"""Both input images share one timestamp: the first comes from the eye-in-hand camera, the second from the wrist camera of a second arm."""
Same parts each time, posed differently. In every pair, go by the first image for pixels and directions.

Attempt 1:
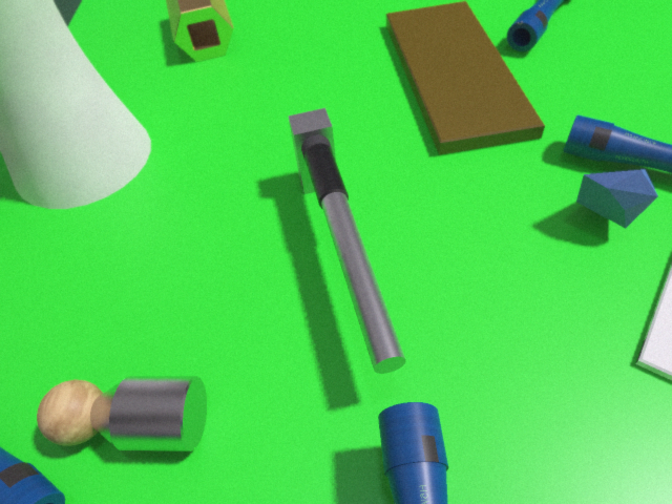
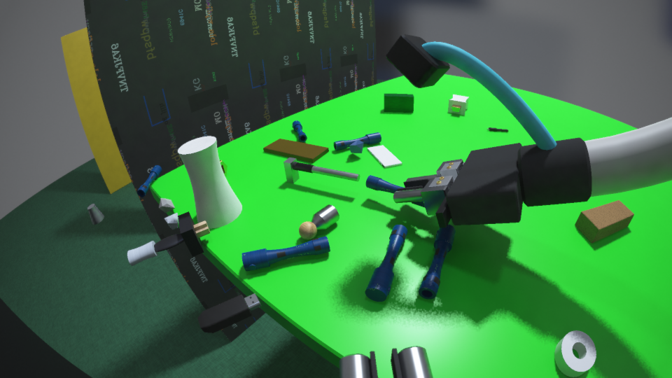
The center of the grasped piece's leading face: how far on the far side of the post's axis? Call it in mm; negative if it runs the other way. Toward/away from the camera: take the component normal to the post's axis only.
2.0
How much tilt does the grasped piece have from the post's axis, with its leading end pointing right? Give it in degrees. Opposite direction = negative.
10
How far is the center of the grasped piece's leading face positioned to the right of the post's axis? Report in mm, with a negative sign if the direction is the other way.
0.3
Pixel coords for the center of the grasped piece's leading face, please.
(407, 413)

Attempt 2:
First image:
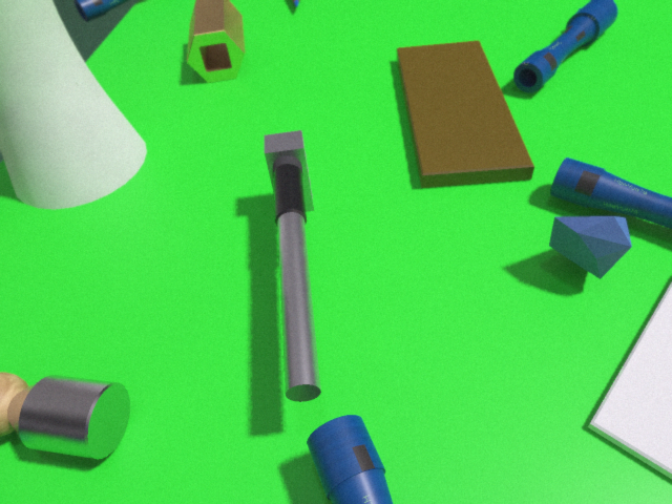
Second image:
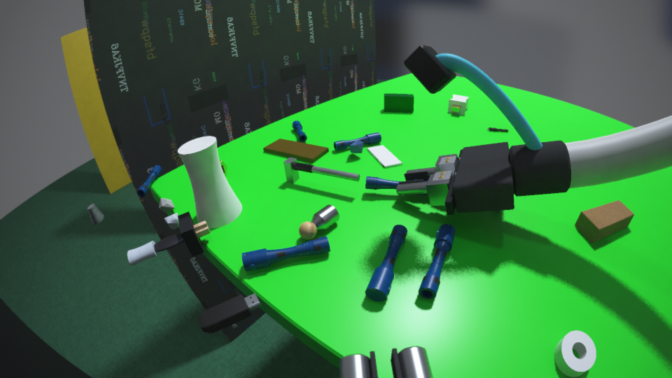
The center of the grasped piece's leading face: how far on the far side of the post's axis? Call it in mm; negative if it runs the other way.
7.2
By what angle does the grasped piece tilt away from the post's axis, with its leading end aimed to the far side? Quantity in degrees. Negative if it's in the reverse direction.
-2
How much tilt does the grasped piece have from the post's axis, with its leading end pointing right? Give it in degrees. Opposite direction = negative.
-16
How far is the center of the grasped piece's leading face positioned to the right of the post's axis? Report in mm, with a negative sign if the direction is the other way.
6.3
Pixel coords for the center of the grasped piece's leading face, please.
(334, 430)

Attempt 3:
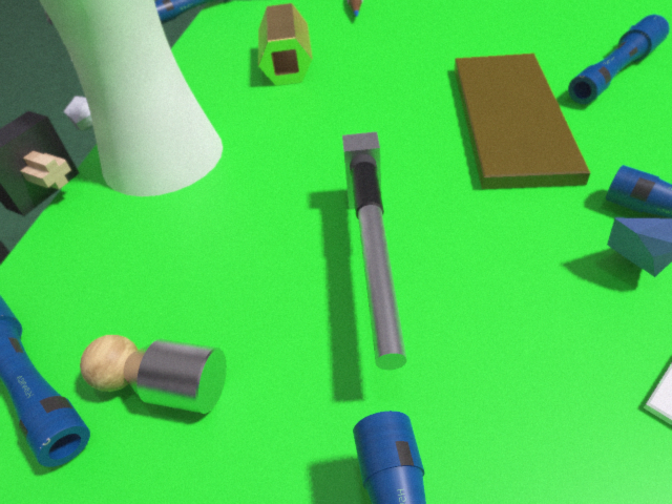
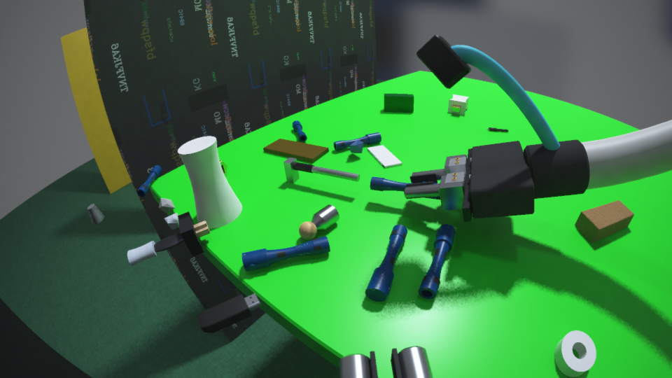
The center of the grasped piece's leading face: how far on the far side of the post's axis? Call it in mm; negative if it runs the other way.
0.0
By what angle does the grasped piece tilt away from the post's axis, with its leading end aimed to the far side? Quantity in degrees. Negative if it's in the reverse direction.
1
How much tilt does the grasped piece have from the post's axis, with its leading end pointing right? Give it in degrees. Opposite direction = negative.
-6
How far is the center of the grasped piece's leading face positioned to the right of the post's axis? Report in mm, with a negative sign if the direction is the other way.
-4.4
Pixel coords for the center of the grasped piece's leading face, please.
(381, 425)

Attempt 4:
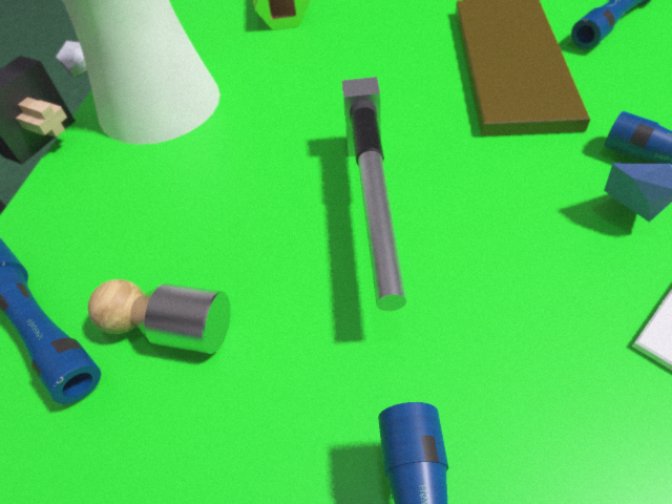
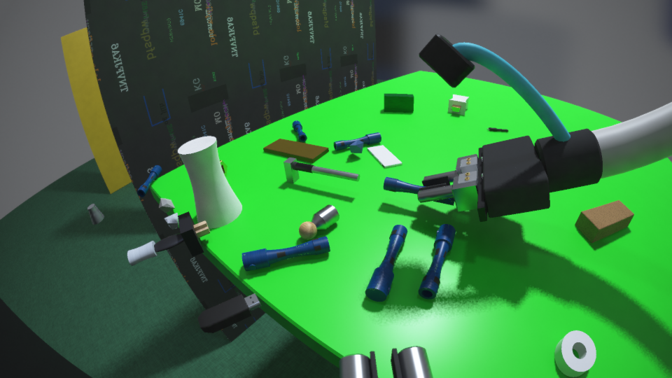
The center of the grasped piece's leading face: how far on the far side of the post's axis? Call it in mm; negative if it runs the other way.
0.0
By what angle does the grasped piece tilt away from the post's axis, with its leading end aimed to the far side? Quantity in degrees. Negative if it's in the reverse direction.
0
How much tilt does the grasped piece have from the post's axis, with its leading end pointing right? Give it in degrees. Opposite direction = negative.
0
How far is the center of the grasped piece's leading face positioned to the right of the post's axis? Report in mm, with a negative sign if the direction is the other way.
0.0
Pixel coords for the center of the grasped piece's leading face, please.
(407, 413)

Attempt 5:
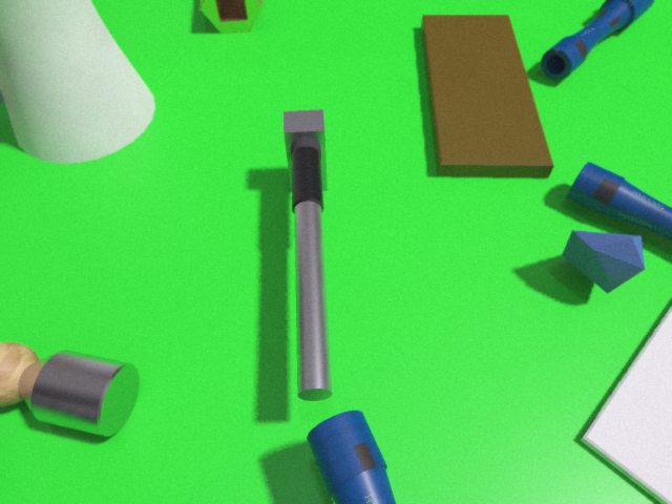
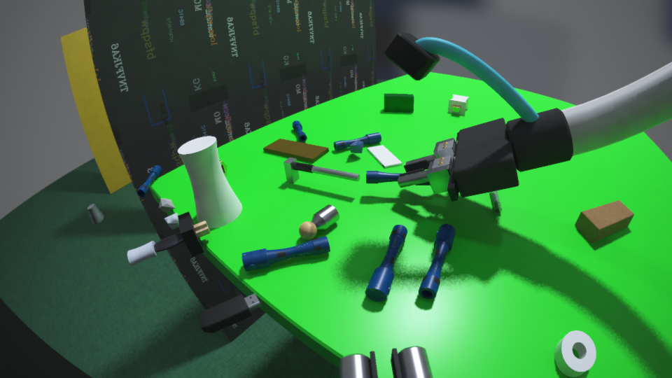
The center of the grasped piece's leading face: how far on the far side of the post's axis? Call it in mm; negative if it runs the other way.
-0.4
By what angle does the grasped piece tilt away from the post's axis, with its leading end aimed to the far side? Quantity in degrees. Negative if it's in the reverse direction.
0
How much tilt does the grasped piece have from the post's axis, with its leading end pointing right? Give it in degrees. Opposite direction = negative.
-19
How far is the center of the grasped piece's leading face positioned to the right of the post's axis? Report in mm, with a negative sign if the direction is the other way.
4.2
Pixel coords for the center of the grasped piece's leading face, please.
(334, 425)

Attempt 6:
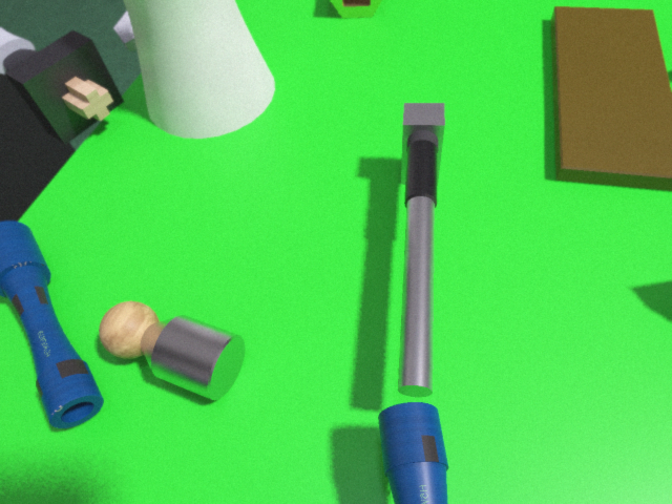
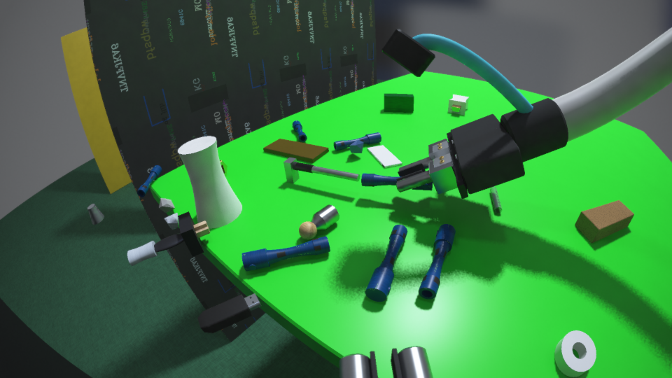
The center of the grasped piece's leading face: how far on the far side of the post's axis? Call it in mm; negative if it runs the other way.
0.1
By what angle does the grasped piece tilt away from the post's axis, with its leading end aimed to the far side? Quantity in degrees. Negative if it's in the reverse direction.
3
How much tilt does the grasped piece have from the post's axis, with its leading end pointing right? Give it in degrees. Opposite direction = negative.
-10
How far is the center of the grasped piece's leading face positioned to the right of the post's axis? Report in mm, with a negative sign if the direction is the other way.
-1.5
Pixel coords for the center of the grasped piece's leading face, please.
(407, 413)
